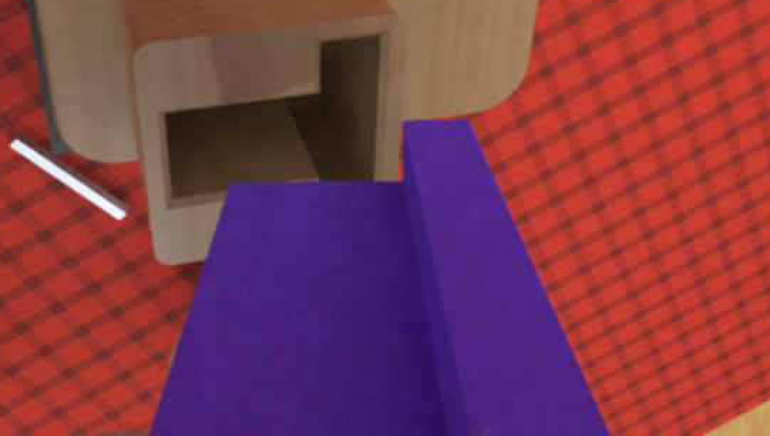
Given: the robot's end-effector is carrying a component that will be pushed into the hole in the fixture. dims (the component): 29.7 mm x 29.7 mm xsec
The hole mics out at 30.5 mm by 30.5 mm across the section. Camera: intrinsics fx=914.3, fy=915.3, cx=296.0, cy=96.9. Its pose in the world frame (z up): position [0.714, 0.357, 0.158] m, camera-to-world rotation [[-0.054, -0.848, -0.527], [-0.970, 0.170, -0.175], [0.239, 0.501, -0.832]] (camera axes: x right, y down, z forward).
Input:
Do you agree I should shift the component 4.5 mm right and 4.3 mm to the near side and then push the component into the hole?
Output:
Not yet. That move goes the wrong way. Tilt the component's rear end 10 degrees right and 20 degrees to the far side, pivoting on its tip. Move the component 4.5 mm left and 4.3 mm to the near side. Then push it straight in.
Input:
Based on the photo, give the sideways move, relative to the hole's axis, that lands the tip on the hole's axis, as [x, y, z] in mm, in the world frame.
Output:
[2.9, 5.5, 0.0]
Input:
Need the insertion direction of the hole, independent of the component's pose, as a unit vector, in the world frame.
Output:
[0.00, 0.00, -1.00]
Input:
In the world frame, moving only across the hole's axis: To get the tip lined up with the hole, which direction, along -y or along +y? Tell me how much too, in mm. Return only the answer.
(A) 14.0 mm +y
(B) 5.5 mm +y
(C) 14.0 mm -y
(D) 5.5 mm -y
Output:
B
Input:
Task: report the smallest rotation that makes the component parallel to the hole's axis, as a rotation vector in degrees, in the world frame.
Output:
[15, -16, 0]
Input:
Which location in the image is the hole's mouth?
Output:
(276, 146)
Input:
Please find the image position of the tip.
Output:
(348, 228)
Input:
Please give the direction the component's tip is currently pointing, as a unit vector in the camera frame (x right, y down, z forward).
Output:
[0.05, -0.27, 0.96]
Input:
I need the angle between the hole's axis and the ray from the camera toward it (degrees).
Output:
36 degrees
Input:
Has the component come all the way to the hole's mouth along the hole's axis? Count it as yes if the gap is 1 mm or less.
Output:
No
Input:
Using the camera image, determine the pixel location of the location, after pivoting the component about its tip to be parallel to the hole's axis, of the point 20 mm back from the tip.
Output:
(400, 340)
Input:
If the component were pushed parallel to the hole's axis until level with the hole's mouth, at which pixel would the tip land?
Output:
(314, 155)
